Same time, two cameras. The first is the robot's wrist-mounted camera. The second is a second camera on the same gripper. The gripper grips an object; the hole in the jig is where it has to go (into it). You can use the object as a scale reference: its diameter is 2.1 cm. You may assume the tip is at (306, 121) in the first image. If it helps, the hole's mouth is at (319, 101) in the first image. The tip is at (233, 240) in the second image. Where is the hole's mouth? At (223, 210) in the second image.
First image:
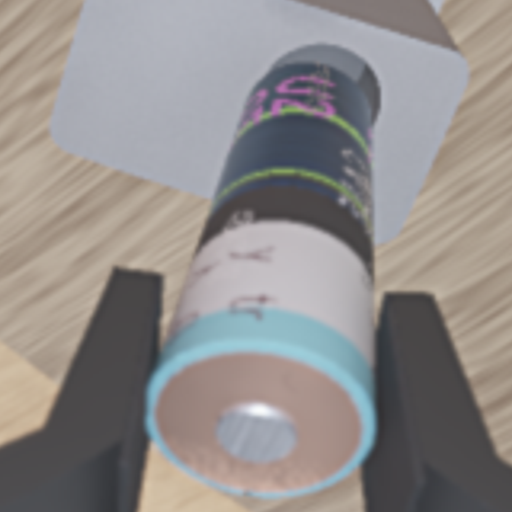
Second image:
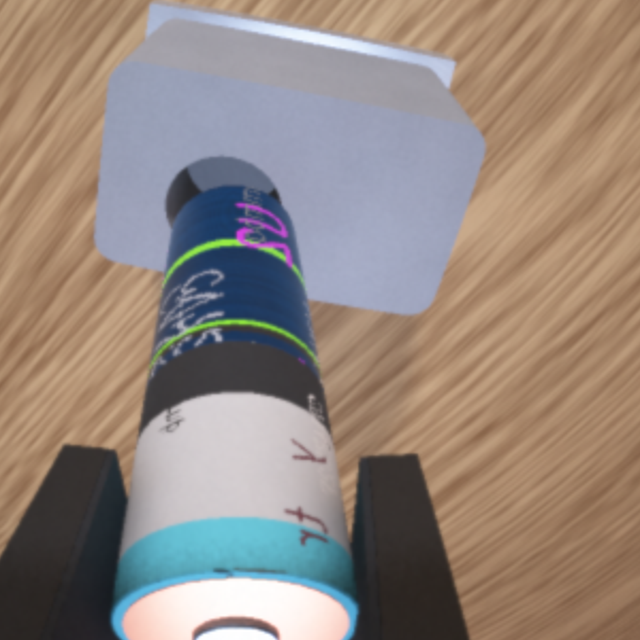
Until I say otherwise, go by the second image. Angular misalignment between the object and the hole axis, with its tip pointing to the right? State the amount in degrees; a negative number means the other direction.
-5

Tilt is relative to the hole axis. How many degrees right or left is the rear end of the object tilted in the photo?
5° right.

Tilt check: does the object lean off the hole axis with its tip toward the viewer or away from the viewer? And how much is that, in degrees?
Away, 2°

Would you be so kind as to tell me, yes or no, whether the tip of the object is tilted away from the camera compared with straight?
Yes
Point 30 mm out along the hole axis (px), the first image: (330, 184)
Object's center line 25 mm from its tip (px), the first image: (295, 195)
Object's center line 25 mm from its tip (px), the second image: (233, 329)
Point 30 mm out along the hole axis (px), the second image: (200, 304)
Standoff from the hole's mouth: 10.2 mm
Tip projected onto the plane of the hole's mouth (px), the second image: (238, 213)
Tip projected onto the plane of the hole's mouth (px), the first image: (304, 96)

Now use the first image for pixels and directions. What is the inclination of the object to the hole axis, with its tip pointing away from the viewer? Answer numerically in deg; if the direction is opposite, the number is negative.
1

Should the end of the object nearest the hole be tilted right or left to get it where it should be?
left

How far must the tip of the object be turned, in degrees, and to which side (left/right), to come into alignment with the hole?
6 degrees, left
